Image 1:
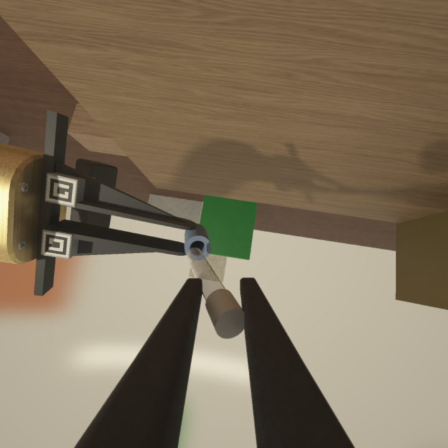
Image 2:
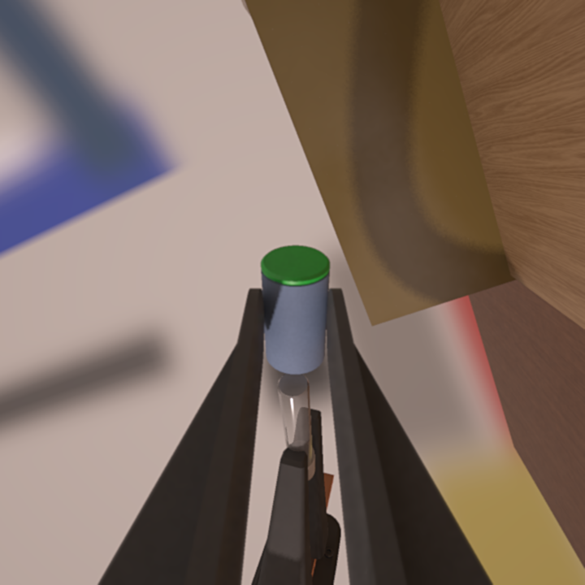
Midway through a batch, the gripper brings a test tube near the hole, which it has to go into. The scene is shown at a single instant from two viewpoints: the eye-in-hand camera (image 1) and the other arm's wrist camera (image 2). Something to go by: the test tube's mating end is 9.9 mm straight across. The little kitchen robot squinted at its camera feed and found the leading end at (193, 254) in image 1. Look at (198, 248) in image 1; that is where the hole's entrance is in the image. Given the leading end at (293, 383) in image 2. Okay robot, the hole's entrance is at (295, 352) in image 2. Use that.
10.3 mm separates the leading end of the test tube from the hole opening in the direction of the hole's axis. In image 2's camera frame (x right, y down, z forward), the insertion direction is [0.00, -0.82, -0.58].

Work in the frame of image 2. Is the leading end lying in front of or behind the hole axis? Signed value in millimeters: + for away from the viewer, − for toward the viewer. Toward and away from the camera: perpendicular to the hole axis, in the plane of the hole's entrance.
-3.1
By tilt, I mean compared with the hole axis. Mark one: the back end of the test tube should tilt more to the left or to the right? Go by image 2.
left
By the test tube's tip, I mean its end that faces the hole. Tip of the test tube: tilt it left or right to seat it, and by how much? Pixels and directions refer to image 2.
Right by 3°
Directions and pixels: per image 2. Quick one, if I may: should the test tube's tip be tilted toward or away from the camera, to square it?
Away
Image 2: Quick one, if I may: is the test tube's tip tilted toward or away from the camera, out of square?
Toward
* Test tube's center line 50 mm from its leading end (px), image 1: (218, 299)
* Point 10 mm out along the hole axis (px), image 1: (199, 254)
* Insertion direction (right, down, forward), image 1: [-0.18, -0.26, 0.95]
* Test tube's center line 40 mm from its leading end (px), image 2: (298, 441)
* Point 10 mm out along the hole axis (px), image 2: (295, 375)
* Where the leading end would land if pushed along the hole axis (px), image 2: (293, 359)
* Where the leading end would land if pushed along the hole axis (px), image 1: (193, 248)
